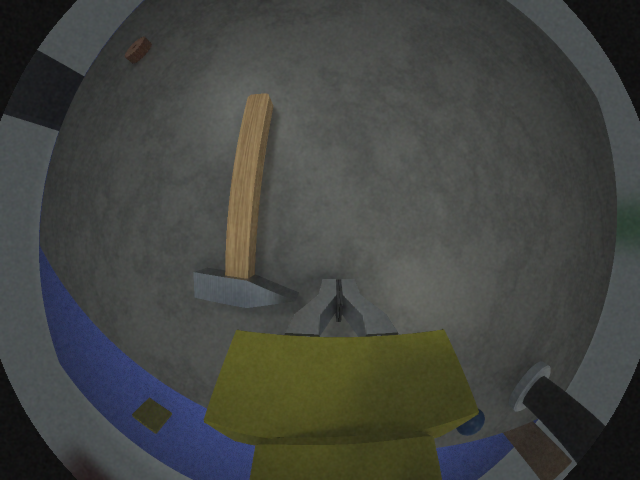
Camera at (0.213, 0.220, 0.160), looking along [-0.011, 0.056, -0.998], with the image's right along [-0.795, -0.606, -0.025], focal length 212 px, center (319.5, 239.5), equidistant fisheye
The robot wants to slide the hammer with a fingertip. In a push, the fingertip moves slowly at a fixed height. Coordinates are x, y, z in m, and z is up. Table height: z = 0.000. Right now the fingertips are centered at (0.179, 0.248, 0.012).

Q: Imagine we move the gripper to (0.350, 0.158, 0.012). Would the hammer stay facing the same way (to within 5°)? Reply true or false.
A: false

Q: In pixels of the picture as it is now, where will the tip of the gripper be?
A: (242, 82)

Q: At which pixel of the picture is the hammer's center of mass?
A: (236, 277)

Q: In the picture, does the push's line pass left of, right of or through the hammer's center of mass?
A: Right of it

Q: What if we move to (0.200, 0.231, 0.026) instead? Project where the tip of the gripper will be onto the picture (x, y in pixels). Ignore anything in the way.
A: (329, 255)

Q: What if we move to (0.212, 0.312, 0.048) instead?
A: (237, 345)
